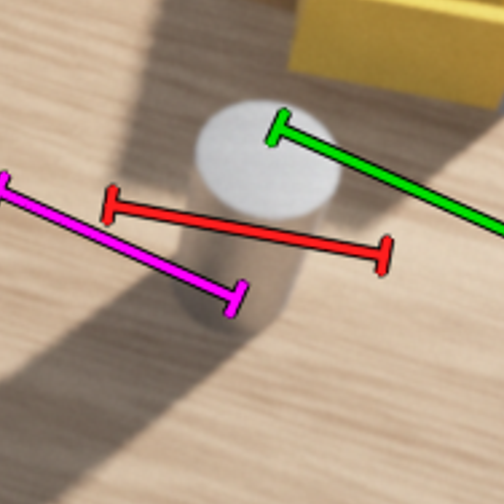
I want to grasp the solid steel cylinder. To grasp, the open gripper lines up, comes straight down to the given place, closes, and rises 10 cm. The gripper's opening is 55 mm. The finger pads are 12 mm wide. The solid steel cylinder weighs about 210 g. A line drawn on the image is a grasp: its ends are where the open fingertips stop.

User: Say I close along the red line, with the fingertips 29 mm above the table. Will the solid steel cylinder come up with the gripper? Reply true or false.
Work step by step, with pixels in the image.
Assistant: Open fingertips: (110, 205) and (384, 255)
Way in: clear.
The fingers overlap it by 19 mm from their tips.
Width at the pads: 25 mm
Once gripped, the pads press on it head-on.
Weight: about 210 g
Center of mass: (248, 224), 5 mm horizontally from the middle of where it's gripped
The pads can hold that.
Answer: true
